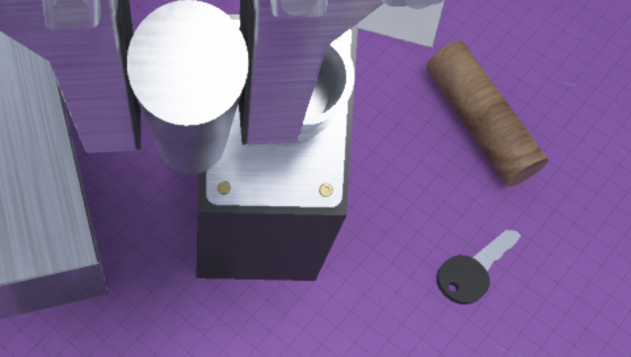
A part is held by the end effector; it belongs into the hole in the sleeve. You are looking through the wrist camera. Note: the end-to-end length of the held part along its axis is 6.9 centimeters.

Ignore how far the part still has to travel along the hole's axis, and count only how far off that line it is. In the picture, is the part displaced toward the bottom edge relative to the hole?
Yes

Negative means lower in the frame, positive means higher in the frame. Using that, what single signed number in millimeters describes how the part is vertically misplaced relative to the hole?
-16.1 mm

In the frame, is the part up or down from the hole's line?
It's down from the line in the frame.

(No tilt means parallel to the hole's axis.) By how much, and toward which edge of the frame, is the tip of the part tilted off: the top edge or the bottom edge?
3° toward the bottom edge

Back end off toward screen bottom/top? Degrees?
Toward screen top, 3°

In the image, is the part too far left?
Yes

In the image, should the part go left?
No

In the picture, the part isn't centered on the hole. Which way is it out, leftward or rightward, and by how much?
Leftward, 29.7 mm
